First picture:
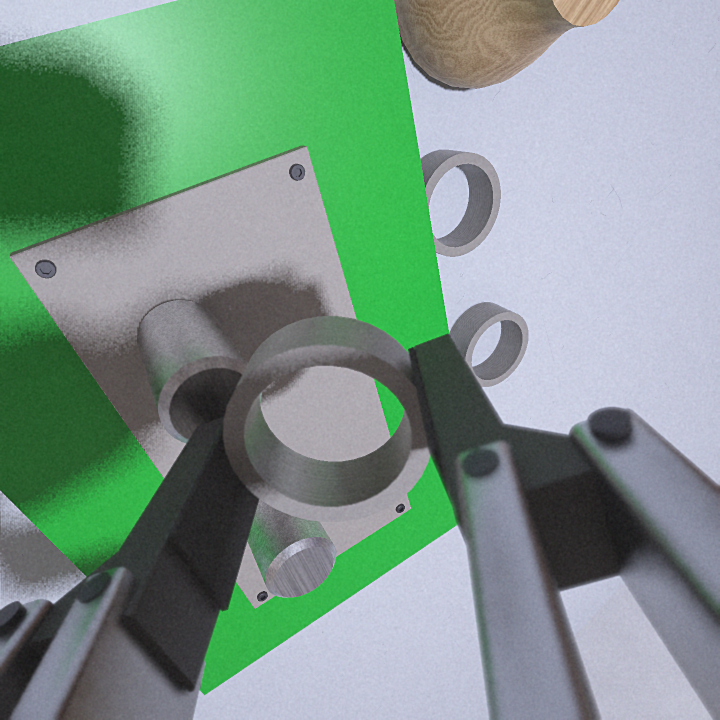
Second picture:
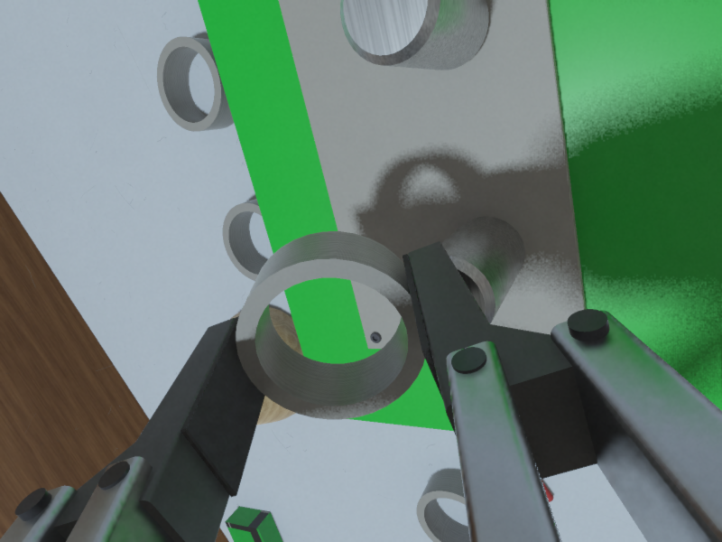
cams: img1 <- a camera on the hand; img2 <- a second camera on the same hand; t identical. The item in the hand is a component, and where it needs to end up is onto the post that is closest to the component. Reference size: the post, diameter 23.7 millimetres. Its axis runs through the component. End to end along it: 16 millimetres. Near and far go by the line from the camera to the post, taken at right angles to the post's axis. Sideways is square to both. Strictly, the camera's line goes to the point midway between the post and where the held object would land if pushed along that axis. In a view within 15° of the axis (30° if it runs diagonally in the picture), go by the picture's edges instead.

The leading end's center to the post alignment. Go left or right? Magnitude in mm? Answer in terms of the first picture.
23 mm left
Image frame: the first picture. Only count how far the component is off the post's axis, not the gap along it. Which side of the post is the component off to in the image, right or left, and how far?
Right, 23 mm
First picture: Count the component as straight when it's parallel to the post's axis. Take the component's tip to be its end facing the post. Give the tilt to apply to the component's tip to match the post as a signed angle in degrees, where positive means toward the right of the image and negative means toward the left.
-24°
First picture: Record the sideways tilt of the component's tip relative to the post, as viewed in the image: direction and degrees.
Right, 24°
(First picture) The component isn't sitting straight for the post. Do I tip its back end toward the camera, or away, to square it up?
Away
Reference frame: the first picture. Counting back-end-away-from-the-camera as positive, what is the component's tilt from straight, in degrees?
-15 degrees
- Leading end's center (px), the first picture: (332, 401)
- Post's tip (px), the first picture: (214, 406)
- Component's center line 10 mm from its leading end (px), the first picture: (330, 425)
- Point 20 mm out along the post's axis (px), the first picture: (238, 454)
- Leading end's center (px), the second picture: (335, 309)
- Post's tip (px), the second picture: (445, 303)
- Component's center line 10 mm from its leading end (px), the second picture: (333, 331)
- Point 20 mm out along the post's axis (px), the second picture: (415, 339)
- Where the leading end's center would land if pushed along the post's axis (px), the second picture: (360, 289)
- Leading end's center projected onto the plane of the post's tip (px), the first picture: (310, 376)
